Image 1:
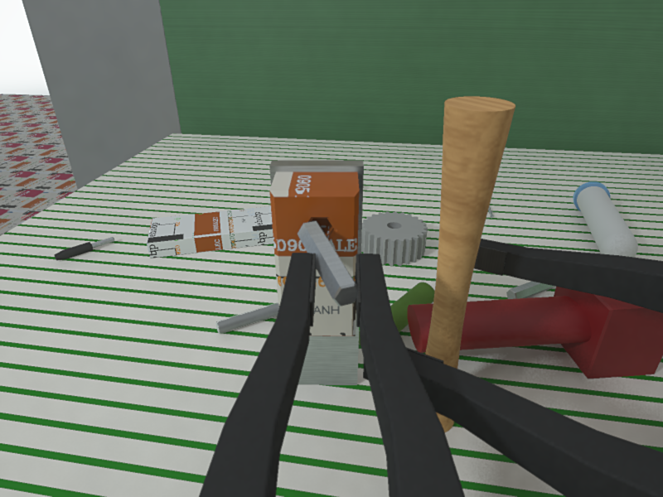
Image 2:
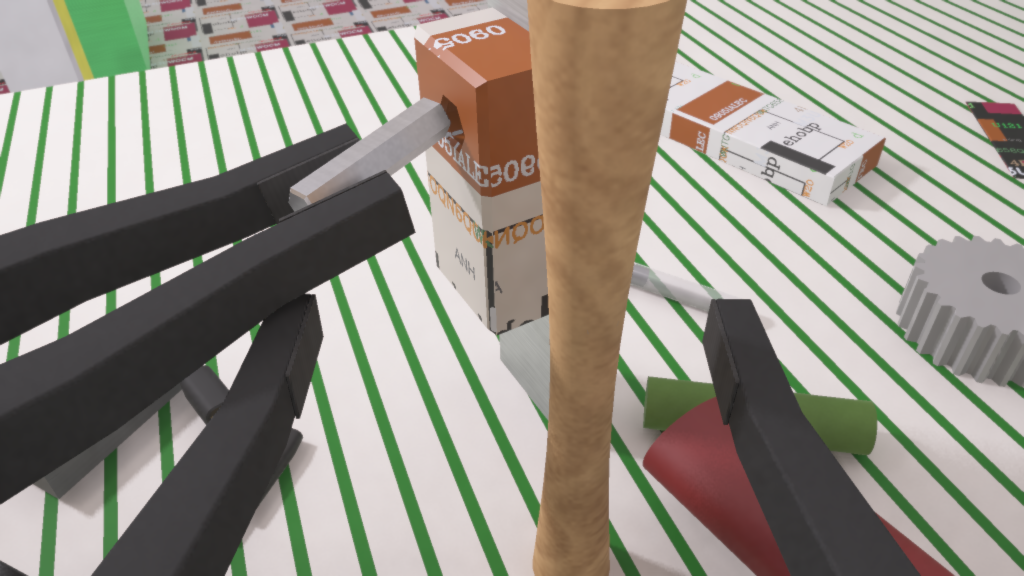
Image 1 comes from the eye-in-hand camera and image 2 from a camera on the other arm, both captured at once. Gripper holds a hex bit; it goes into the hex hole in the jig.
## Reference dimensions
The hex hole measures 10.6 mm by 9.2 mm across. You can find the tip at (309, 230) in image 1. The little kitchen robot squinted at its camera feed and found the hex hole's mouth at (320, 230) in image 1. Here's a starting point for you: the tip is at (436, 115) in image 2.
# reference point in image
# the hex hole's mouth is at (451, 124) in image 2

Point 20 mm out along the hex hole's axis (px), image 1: (318, 257)
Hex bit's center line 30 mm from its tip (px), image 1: (337, 278)
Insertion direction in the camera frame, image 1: [0.02, -0.49, 0.87]
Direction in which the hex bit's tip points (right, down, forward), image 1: [-0.34, -0.55, 0.76]
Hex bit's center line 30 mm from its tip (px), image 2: (336, 186)
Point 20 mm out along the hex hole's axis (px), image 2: (366, 148)
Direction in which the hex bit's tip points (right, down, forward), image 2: [0.63, -0.59, 0.51]
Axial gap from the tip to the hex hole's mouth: 2 mm
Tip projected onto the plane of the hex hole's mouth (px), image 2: (443, 113)
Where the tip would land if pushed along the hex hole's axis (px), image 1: (309, 228)
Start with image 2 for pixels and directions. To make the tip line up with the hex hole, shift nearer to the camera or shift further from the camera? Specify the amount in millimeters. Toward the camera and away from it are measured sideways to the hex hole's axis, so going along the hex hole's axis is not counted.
Nearer, 3 mm
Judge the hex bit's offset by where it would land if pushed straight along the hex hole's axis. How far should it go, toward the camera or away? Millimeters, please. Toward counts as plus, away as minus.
+3 mm
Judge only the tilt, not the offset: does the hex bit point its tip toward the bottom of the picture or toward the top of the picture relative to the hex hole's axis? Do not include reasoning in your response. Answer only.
Up
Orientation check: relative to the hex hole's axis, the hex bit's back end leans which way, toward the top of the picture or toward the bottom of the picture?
Down
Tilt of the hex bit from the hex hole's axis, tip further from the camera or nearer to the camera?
Further
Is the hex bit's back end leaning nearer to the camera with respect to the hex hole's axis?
Yes
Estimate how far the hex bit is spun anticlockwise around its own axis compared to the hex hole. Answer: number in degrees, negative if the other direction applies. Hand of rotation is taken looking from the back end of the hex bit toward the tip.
-0.7
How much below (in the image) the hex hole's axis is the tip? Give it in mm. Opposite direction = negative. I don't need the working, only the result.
-3
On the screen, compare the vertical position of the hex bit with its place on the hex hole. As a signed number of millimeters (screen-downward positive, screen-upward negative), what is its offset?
-3 mm
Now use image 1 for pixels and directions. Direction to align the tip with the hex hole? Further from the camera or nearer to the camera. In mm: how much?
0 mm
